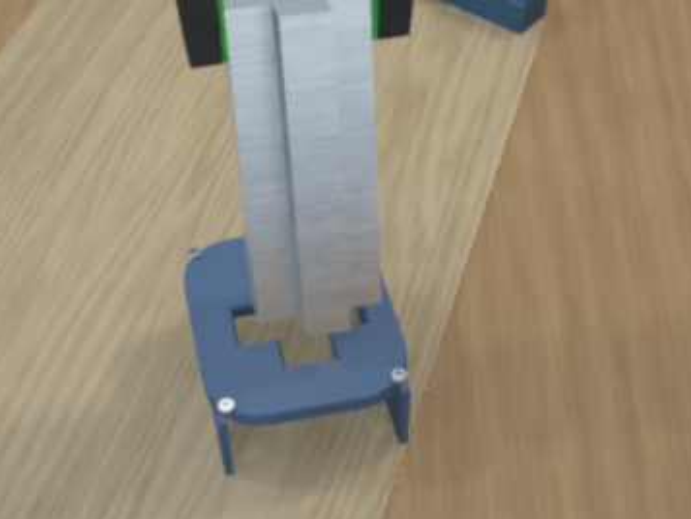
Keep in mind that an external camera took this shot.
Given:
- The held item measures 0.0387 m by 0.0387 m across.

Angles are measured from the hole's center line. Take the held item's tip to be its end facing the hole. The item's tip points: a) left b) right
b
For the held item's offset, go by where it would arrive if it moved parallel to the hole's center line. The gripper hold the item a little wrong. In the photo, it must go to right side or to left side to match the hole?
Left side
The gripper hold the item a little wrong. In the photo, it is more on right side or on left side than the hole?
Right side
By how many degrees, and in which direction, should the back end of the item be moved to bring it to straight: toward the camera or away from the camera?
15°, toward the camera
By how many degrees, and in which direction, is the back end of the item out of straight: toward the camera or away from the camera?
15°, away from the camera
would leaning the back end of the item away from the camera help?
no
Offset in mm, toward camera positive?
2.3 mm
